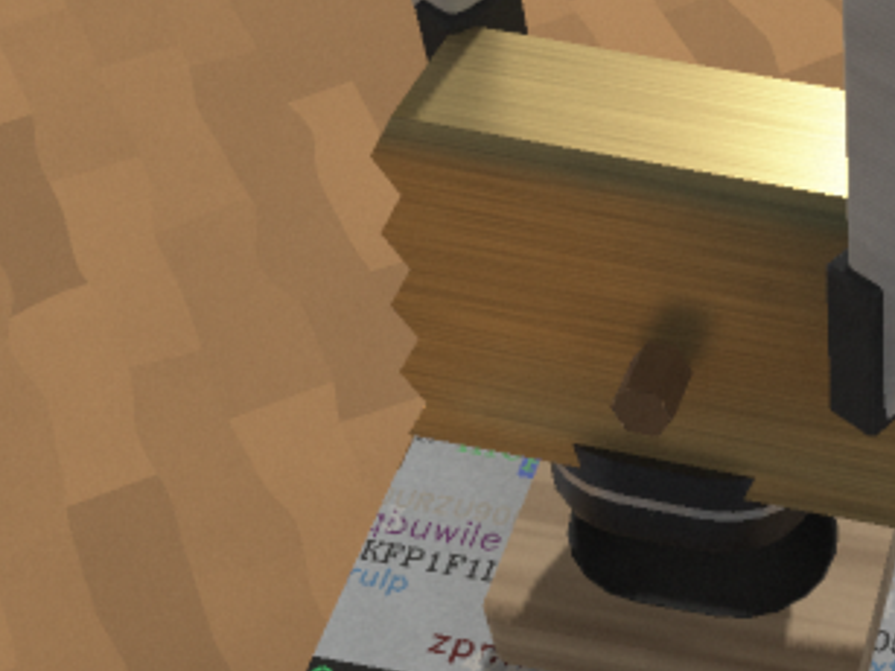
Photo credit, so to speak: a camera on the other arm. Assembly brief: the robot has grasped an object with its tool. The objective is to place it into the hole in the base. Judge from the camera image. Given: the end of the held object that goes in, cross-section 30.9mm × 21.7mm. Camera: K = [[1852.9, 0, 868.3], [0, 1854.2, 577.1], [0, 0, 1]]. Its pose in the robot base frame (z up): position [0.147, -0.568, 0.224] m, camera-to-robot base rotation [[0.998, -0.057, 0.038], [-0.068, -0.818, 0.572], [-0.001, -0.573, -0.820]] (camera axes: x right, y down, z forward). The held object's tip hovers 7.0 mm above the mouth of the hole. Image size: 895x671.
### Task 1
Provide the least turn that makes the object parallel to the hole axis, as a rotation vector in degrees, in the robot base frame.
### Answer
[9, -5, 0]
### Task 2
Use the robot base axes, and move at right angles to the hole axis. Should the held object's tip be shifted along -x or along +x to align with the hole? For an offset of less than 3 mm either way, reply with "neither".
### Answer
neither
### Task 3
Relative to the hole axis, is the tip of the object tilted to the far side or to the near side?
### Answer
near side
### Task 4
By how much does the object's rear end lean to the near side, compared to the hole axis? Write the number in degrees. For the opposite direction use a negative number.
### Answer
-8
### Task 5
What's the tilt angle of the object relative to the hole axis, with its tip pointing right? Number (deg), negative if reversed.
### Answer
-6
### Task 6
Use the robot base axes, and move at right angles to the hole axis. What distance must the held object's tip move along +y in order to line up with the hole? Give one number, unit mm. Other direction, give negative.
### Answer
-1.7
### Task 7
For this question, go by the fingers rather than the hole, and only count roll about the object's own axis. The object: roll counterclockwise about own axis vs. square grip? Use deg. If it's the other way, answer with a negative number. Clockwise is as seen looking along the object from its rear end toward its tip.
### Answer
29
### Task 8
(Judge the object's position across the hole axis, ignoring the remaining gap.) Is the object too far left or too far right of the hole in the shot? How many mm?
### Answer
Left, 1.4 mm
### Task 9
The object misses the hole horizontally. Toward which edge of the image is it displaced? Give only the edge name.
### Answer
left
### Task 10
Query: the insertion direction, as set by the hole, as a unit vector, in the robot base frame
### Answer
[0.00, 0.00, -1.00]
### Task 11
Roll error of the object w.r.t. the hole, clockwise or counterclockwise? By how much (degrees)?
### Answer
1° counterclockwise
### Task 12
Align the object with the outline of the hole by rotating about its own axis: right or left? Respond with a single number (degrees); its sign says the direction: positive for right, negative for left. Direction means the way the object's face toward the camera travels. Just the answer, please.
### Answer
-1
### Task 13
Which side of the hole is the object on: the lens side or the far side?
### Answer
the far side
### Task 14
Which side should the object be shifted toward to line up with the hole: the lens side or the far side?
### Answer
the lens side
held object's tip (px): [685, 483]
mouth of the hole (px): [702, 530]
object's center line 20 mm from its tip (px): [685, 349]
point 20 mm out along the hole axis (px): [689, 422]
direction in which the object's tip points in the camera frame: [-0.08, 0.69, 0.72]
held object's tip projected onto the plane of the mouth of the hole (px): [689, 519]
